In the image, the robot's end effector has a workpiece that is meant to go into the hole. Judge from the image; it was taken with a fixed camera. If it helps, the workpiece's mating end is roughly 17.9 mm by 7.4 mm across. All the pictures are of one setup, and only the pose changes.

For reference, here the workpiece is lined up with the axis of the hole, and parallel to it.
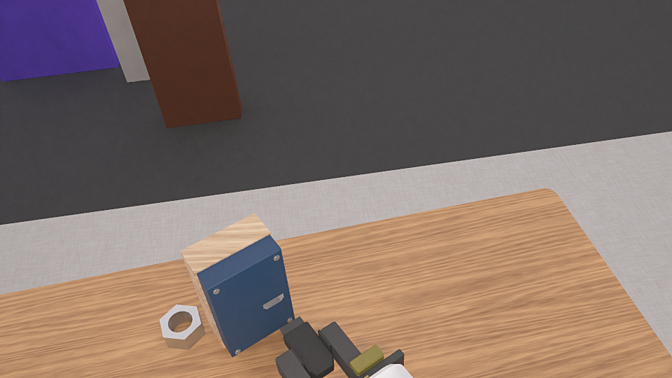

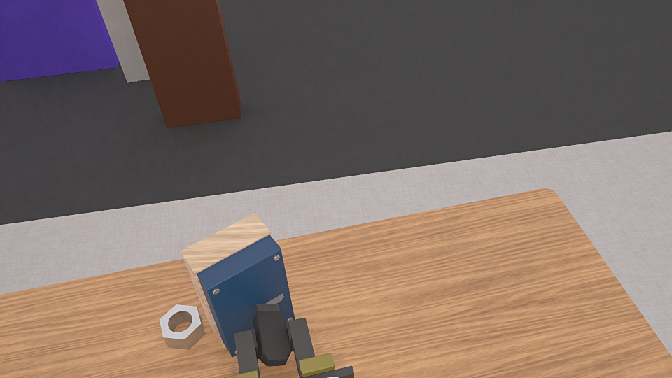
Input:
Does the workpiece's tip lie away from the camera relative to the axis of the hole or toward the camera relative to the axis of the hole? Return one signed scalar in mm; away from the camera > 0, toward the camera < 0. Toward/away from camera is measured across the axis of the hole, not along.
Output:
-6
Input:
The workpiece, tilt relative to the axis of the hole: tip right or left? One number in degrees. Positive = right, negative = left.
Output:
20
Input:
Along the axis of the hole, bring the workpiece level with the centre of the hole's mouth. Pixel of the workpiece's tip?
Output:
(264, 304)
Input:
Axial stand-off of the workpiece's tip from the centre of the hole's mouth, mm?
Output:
3 mm
